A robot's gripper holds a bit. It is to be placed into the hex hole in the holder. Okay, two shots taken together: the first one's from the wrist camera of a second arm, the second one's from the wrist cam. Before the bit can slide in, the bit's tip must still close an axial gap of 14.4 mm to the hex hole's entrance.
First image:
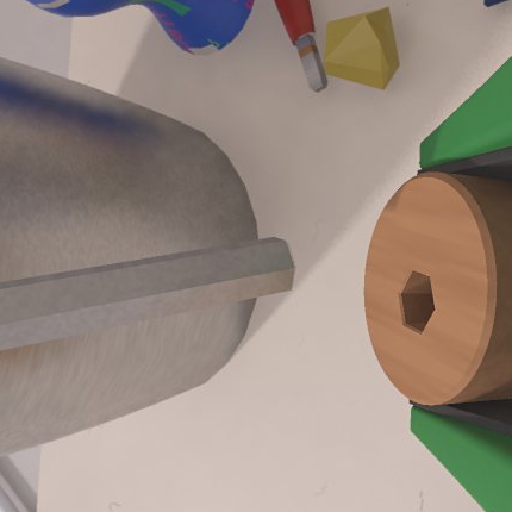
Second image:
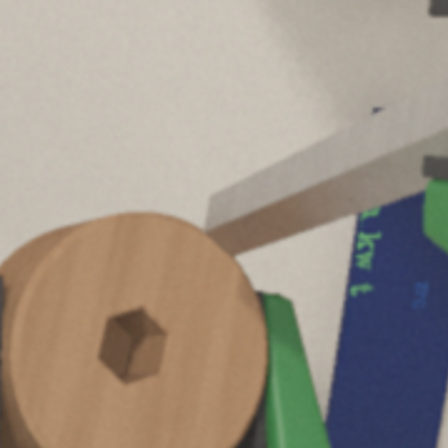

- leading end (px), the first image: [285, 262]
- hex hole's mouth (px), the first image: [415, 300]
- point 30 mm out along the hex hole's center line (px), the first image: [212, 299]
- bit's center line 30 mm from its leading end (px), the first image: [74, 302]
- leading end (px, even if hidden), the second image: [236, 221]
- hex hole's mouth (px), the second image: [135, 345]
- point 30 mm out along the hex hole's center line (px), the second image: [262, 335]
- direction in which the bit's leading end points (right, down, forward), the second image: [-0.40, 0.19, 0.90]
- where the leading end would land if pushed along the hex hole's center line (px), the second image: [178, 233]
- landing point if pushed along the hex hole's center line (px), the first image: [369, 265]
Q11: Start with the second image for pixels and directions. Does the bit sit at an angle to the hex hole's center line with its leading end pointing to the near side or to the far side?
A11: far side
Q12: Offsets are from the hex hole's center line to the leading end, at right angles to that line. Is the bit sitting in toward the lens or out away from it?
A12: out
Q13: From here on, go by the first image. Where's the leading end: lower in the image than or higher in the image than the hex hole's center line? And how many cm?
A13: higher, 0.52 cm
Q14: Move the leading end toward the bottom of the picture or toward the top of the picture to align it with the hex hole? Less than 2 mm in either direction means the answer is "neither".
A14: down
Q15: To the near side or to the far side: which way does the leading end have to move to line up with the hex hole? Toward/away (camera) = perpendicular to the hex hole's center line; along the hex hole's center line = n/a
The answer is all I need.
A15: near side
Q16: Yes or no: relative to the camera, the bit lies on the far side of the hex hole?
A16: Yes
